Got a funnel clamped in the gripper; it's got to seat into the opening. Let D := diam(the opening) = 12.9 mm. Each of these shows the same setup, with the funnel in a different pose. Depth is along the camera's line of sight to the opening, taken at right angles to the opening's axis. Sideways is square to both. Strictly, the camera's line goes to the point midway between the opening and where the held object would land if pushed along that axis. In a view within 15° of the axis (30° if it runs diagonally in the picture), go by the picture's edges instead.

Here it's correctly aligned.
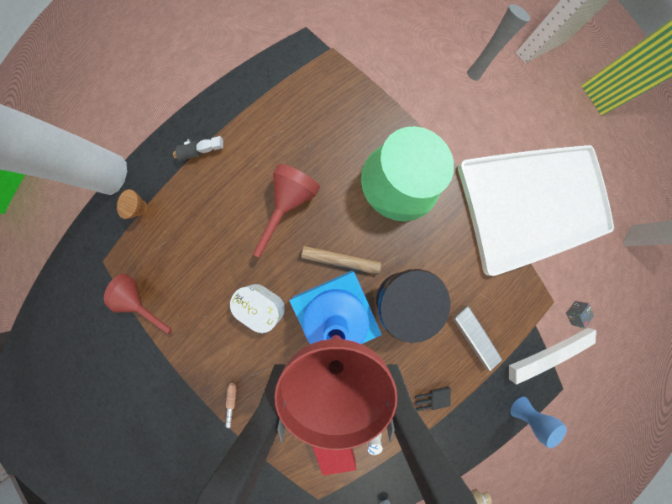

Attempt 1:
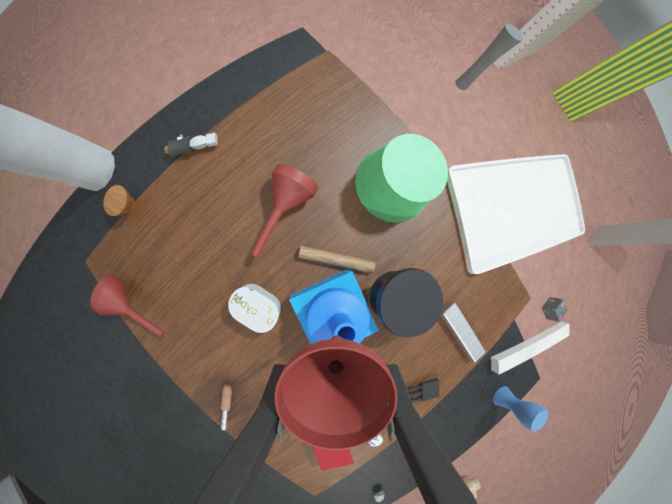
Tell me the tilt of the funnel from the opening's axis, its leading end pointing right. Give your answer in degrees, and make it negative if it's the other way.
6

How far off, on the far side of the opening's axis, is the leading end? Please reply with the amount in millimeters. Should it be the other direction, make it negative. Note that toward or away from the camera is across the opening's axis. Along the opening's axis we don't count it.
-4.3

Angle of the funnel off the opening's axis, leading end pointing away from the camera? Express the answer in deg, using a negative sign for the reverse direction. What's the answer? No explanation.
4

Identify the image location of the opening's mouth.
(346, 334)

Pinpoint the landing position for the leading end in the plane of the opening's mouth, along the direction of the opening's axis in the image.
(333, 335)

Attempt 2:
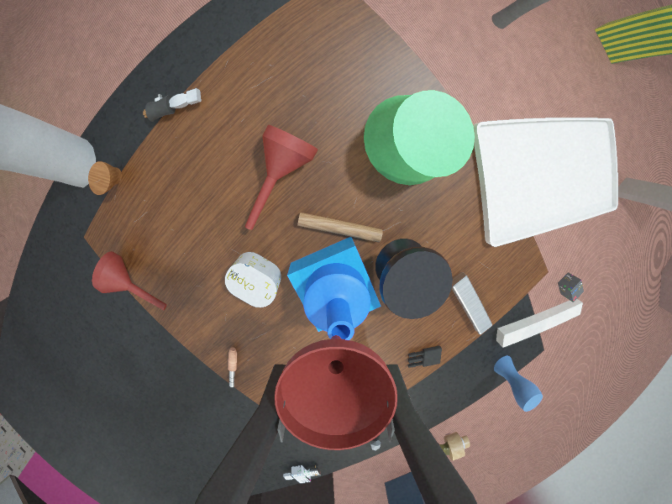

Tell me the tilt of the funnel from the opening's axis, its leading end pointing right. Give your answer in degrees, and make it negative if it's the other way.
1

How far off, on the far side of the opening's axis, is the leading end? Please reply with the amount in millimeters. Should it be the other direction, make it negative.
1.1

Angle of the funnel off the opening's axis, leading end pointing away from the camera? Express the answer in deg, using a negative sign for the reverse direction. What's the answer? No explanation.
19

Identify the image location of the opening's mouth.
(340, 332)

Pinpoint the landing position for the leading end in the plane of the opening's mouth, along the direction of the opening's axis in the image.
(335, 334)

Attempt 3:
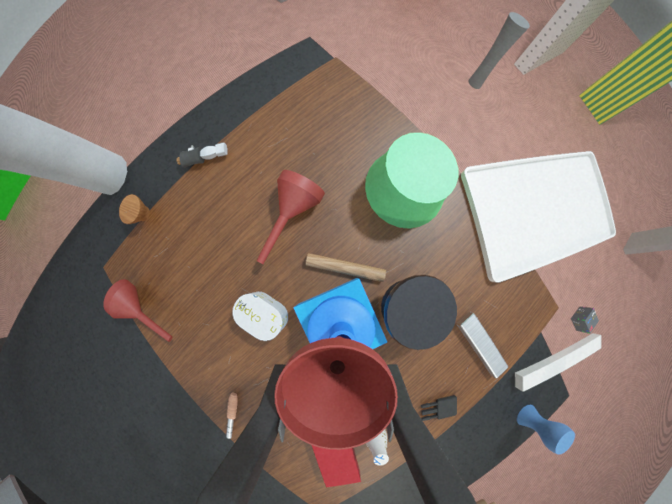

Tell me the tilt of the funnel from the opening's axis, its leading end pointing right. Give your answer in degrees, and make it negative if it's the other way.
1

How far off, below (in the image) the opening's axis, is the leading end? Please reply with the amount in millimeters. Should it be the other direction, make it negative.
-1.5

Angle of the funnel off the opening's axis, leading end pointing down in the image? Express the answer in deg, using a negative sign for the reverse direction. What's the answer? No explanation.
-2

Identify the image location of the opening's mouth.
(342, 343)

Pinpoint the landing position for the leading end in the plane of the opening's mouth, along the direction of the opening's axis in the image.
(338, 341)

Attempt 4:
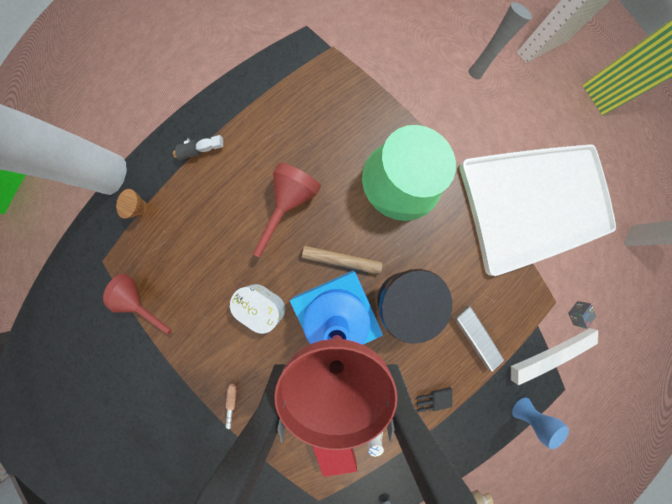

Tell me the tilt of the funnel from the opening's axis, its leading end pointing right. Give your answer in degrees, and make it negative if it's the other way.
0

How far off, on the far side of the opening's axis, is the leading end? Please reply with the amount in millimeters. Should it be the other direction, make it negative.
0.2

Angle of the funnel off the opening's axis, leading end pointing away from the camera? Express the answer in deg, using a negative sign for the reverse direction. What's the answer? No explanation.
0

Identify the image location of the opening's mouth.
(336, 339)

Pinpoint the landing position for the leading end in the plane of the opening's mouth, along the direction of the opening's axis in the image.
(336, 339)

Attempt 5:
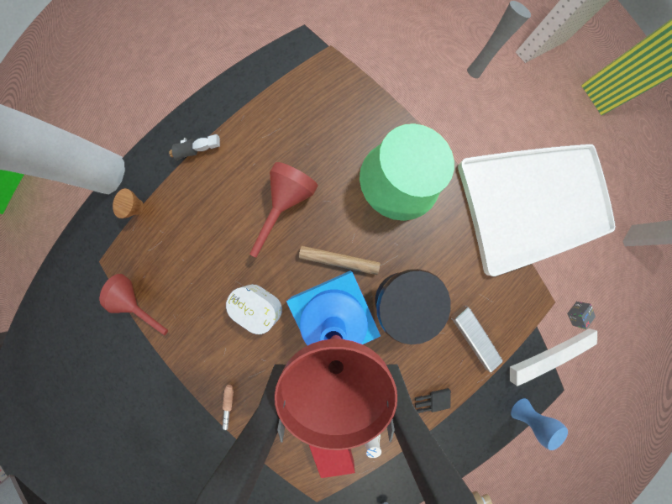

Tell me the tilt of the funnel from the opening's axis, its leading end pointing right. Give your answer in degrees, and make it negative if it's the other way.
0

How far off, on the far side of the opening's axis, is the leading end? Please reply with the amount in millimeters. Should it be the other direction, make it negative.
0.0

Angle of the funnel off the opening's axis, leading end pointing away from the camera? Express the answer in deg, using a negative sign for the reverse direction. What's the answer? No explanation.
0

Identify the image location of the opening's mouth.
(333, 340)

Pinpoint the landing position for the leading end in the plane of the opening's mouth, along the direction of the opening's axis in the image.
(336, 340)

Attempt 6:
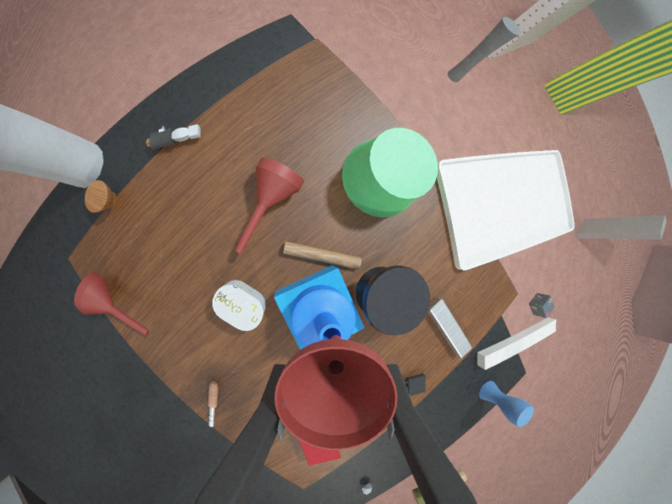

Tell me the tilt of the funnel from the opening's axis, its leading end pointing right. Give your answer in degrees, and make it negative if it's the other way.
8

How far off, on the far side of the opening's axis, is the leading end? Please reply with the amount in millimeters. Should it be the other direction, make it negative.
-0.7

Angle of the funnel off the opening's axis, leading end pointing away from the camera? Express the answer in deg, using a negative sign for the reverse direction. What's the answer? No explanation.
7

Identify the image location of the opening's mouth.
(331, 336)

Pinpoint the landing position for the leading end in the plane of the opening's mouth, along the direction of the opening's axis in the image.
(333, 334)
